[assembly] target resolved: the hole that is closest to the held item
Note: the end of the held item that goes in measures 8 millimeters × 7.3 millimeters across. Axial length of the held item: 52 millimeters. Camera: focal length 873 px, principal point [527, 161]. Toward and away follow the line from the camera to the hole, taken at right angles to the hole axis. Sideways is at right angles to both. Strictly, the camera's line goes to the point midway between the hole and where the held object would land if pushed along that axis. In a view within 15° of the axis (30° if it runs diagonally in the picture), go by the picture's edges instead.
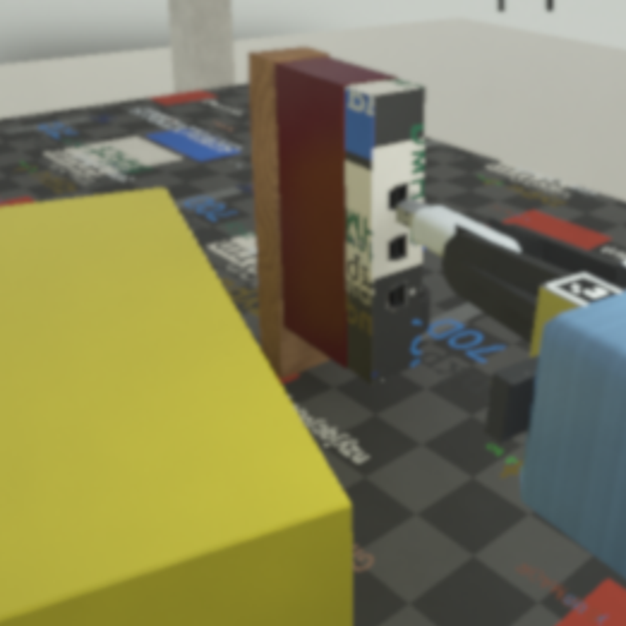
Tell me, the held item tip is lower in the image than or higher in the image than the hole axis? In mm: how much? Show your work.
Tip at [404, 211], hole at [398, 197]
Gap along the axis ≈ 3.2 mm
Pushed straight in, it lands at [398, 209]
Its miss has a component of 10.4 px toward the bottom of the picture
Scale that way ≈ 3.01 px/mm
Offset = 10.4 / 3.01 = 3.5 mm
Answer: 3.5 mm lower
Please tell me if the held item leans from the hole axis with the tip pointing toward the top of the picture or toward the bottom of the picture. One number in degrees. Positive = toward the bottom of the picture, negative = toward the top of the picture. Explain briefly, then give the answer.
Tip at [404, 211]
20 mm back along its center line: [443, 231]
If it were straight, that would be at [443, 229]
The difference has a component of 1.8 px toward the bottom of the picture
At about 3.17 px/mm, that's 1.8 / 3.17 = 0.6 mm
Its rear end leans asin(0.6 / 20) = 2° that way, so its tip points toward the top of the picture
Answer: -2
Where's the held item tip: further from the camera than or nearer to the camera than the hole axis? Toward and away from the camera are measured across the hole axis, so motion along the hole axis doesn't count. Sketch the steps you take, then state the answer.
Tip at [404, 211], hole at [398, 197]
Gap along the axis ≈ 3.2 mm
Pushed straight in, it lands at [398, 209]
Its miss has a component of 4.9 px further from the camera
Scale that way ≈ 2.22 px/mm
Offset = 4.9 / 2.22 = 2.2 mm
Answer: further
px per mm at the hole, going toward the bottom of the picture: 3.0
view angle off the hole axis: 43°
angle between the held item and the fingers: 0°
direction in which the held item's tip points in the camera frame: [-0.71, -0.28, 0.65]
